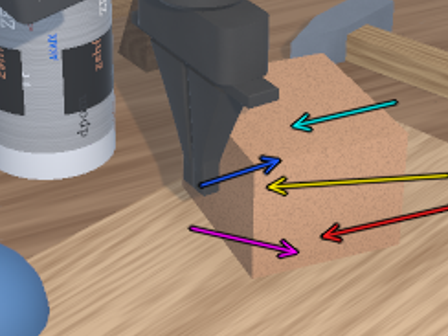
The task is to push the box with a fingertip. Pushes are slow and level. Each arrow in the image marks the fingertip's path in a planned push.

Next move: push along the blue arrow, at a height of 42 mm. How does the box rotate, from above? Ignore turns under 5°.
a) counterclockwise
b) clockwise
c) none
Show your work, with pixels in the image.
The push goes from (201, 185) to (278, 160).
In the image, it goes mostly right.
The center of mass is at (289, 160). Projected to the push's height, it's at (290, 137).
The push's line passes below the center of mass.
Pushing right, below the center of mass, turns it counterclockwise.
Answer: a
